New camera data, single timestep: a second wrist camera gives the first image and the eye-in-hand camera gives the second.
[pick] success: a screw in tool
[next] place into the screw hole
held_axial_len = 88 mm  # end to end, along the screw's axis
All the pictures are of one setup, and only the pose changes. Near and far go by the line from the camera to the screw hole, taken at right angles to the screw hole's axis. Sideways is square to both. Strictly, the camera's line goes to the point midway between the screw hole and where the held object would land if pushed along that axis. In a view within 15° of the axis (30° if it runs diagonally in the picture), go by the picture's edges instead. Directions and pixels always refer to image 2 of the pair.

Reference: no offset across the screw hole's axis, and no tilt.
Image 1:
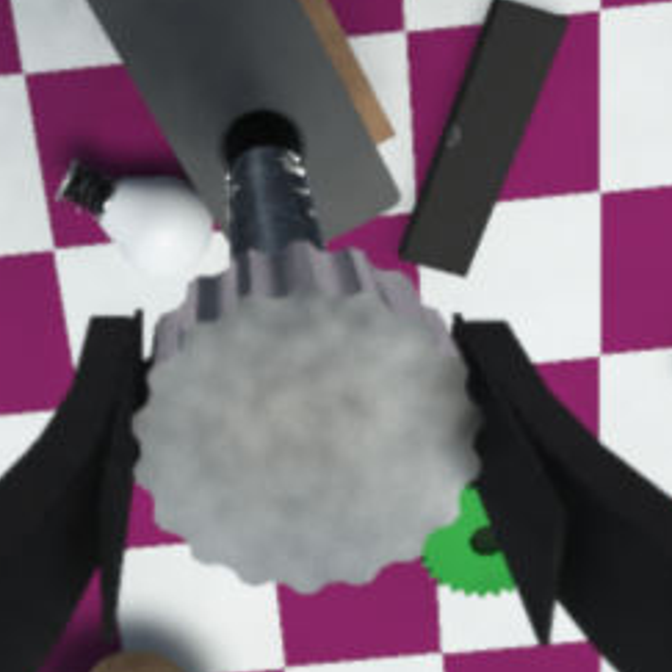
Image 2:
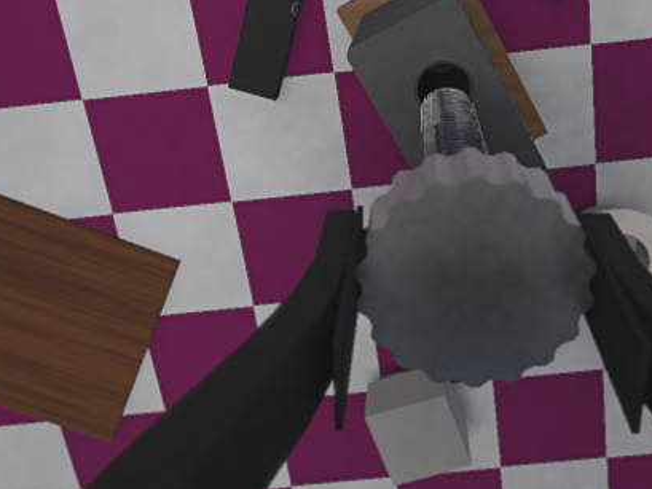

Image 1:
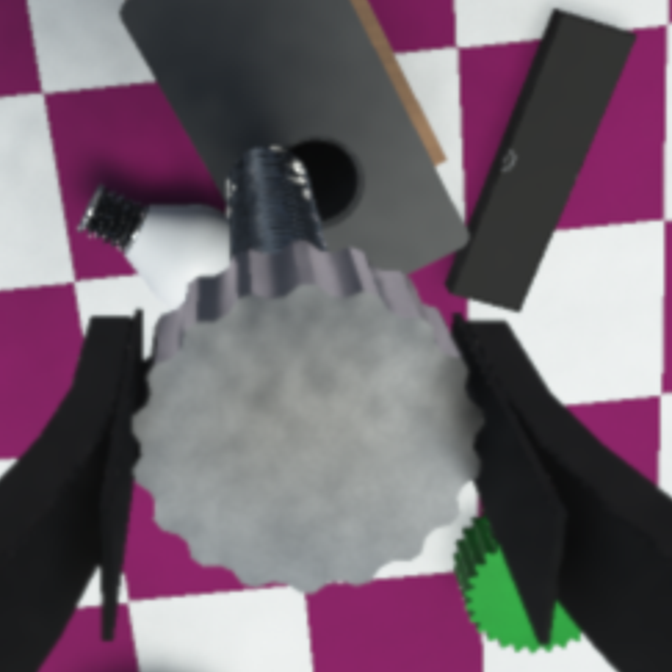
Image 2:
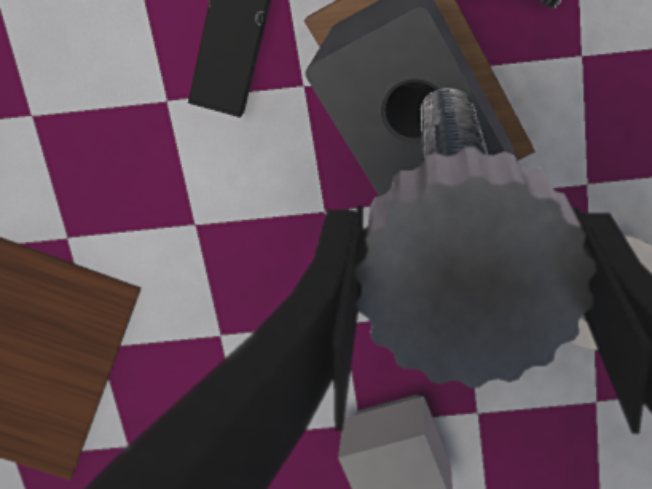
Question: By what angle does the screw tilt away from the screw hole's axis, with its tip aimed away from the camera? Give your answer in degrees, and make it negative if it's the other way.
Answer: 0
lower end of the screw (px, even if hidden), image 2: [447, 112]

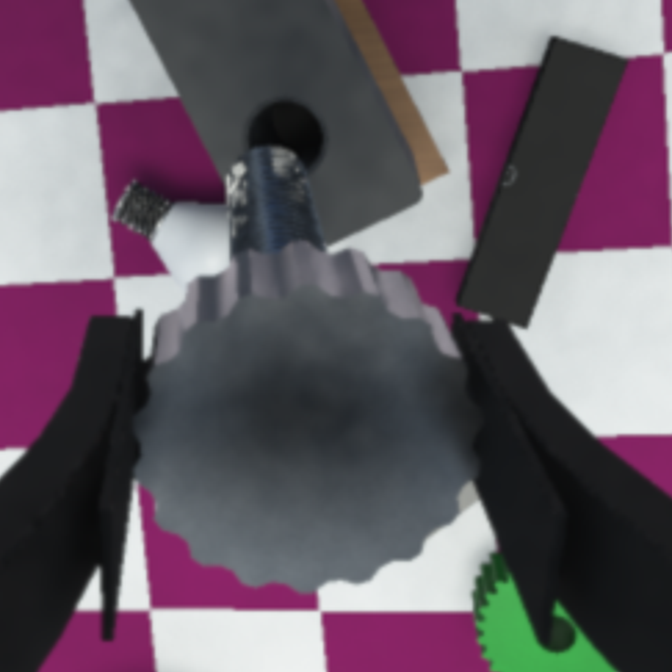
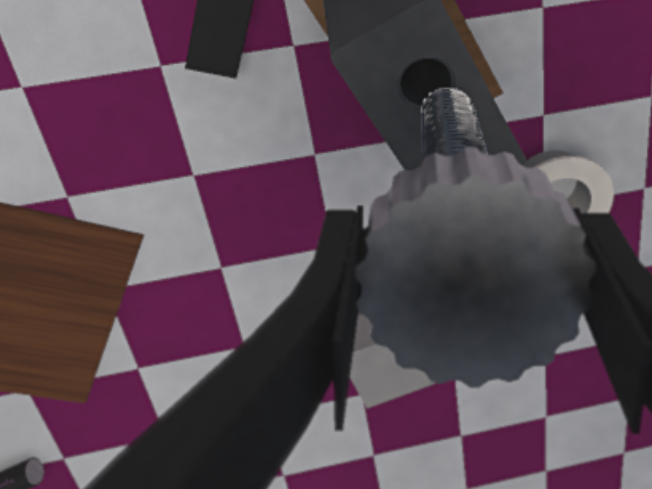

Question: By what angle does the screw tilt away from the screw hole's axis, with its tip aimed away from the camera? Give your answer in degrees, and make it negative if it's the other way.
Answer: 13
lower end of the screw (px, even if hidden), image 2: [447, 112]

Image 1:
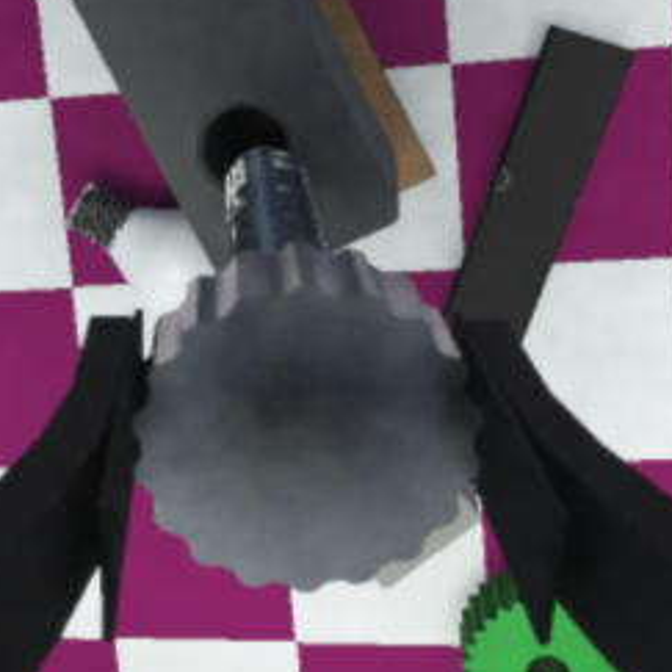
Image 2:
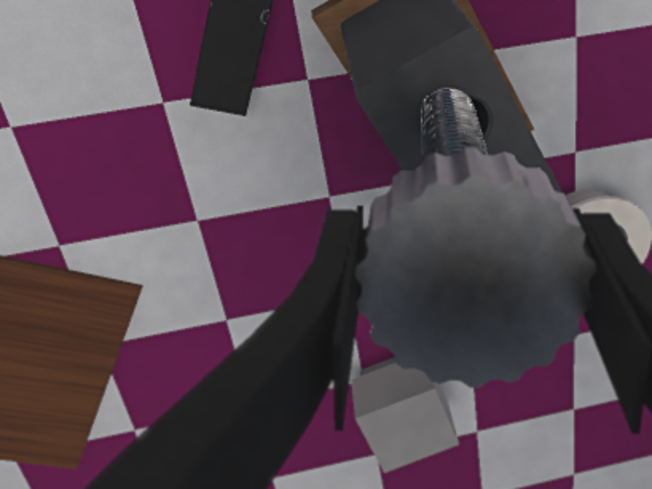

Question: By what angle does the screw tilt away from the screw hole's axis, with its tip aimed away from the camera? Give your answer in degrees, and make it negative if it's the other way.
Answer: 11
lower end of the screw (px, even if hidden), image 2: [447, 112]

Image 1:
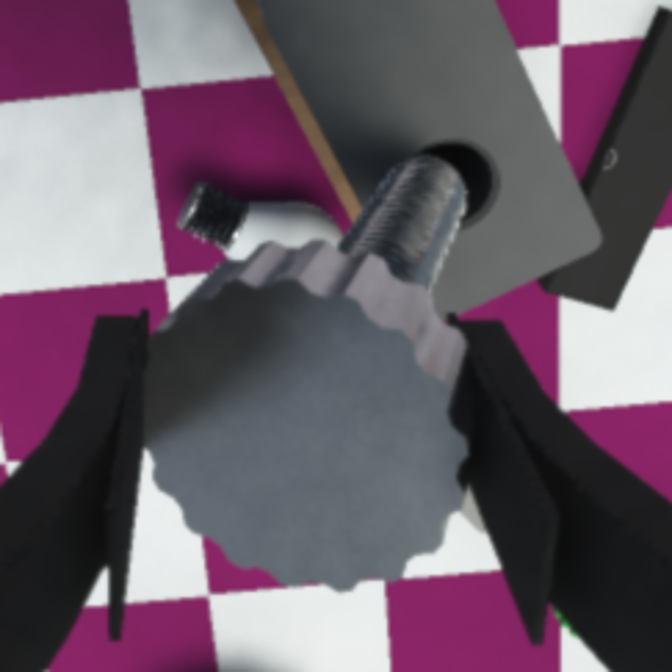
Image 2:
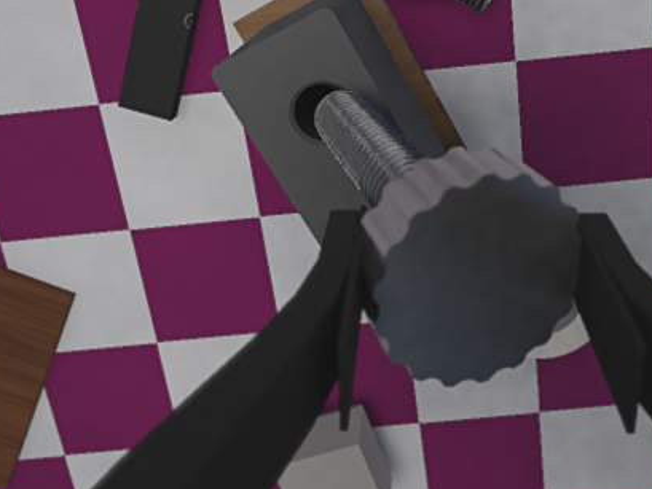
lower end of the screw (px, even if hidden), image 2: [341, 115]

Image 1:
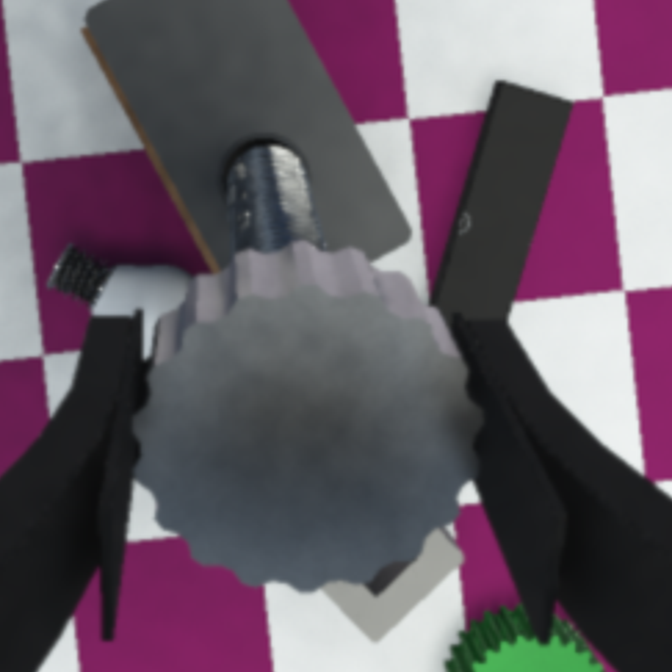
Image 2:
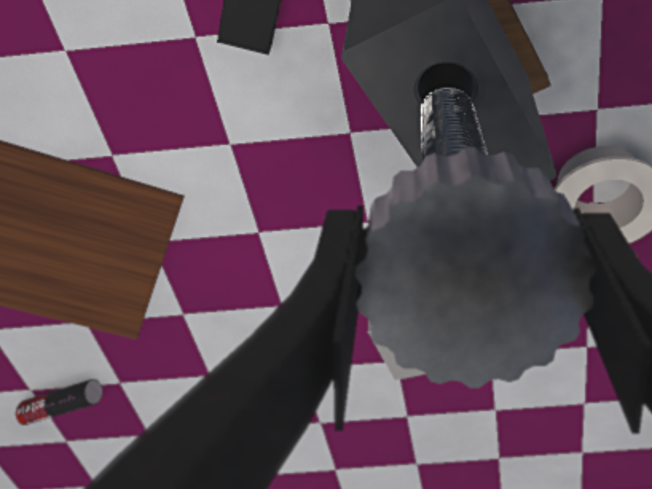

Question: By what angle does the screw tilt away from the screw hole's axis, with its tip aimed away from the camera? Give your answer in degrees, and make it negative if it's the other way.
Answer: 16
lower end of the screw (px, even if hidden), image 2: [447, 112]
